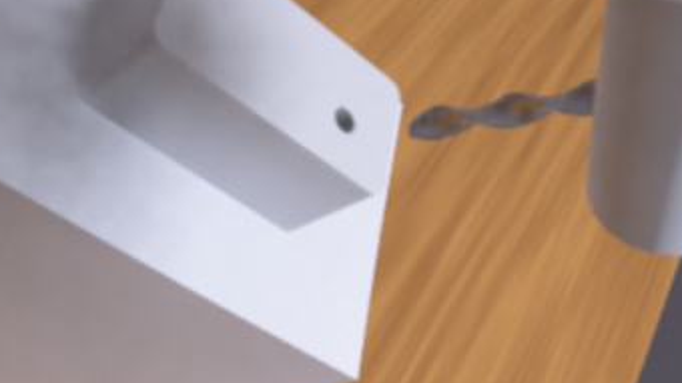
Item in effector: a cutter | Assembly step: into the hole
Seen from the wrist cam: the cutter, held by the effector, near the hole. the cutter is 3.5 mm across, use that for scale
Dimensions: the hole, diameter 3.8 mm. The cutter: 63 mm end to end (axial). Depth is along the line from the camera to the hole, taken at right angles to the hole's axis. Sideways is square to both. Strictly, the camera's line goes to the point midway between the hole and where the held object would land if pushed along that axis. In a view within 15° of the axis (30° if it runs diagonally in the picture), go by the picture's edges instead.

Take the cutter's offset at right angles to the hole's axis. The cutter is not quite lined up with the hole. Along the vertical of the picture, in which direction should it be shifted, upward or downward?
Upward

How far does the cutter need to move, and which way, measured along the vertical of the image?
4 mm toward the top

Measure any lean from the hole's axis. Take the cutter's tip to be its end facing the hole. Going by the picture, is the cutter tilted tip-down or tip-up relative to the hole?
tip-up

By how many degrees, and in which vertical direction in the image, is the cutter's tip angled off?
12° up

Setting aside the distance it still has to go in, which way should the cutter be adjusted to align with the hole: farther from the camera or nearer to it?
Farther
